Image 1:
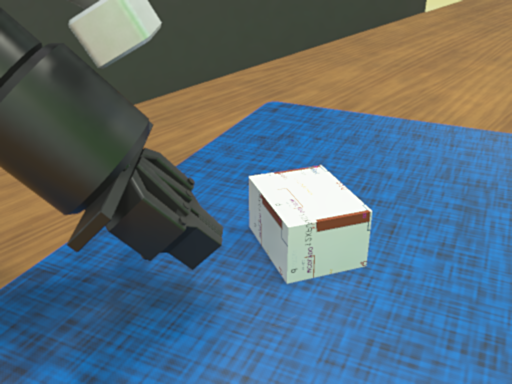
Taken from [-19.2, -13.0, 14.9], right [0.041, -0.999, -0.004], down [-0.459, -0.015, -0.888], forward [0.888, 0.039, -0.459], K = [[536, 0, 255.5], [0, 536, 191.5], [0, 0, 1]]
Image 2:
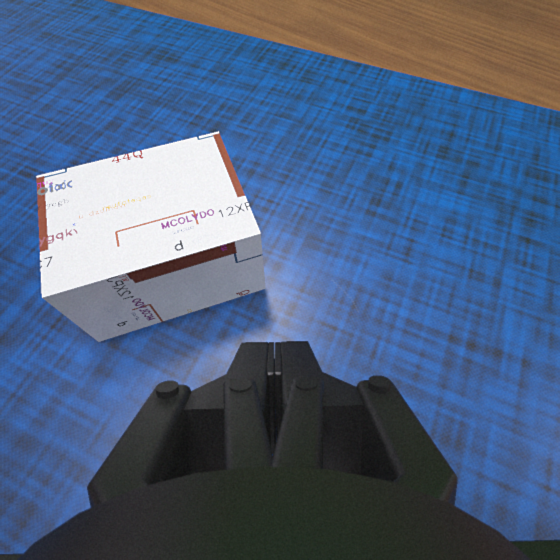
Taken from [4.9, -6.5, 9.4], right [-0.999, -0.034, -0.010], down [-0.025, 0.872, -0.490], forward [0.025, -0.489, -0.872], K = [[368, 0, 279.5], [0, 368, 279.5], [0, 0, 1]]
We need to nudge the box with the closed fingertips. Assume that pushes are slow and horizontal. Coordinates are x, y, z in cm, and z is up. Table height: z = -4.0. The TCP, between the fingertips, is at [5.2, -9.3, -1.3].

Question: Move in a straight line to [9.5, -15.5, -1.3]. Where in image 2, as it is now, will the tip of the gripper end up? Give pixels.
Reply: [168, 207]

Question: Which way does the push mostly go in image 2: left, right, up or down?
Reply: up

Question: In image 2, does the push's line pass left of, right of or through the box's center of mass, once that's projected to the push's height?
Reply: Right of it

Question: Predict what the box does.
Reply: It slides, and turns counterclockwise by about 20° (seen from above).

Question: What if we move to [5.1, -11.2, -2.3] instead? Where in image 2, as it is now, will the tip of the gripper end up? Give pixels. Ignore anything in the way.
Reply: [282, 329]
